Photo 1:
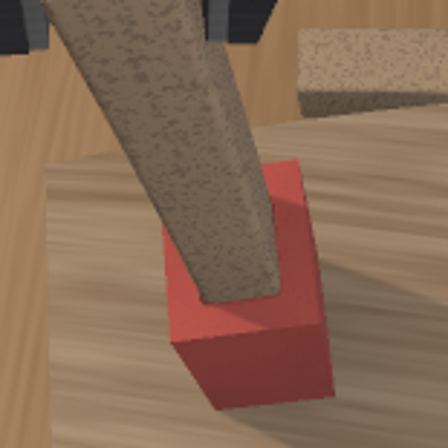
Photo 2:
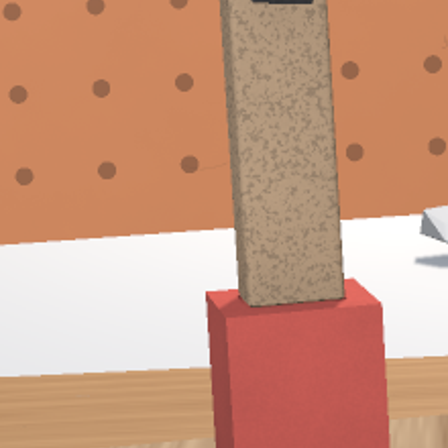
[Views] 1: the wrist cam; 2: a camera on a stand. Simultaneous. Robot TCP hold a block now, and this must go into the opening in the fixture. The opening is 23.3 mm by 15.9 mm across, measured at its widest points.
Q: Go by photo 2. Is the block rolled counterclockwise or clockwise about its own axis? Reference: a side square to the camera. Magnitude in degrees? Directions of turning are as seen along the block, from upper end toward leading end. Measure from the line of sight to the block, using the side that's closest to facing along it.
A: 11° counterclockwise
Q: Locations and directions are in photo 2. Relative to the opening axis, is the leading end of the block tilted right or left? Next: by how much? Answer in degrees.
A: 0°
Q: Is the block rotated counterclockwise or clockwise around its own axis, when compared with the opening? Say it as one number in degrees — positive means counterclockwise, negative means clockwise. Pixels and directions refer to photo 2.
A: 0
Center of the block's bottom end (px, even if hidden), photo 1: x=237, y=247
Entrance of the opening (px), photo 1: x=236, y=247
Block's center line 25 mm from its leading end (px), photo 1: x=212, y=184
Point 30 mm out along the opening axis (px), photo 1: x=205, y=170
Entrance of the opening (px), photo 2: x=291, y=297
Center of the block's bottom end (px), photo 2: x=291, y=296
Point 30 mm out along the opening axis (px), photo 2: x=283, y=169
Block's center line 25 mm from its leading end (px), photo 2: x=284, y=190
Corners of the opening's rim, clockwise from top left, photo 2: x=235, y=294, x=333, y=285, x=349, y=300, x=248, y=309
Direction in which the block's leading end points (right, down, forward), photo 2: [0.07, 0.99, 0.11]
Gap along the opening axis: 0.2 mm
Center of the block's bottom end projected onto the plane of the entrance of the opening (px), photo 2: x=291, y=297
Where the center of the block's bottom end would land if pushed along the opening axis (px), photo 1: x=237, y=247
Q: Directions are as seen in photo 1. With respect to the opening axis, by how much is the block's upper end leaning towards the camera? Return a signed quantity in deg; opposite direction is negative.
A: 0
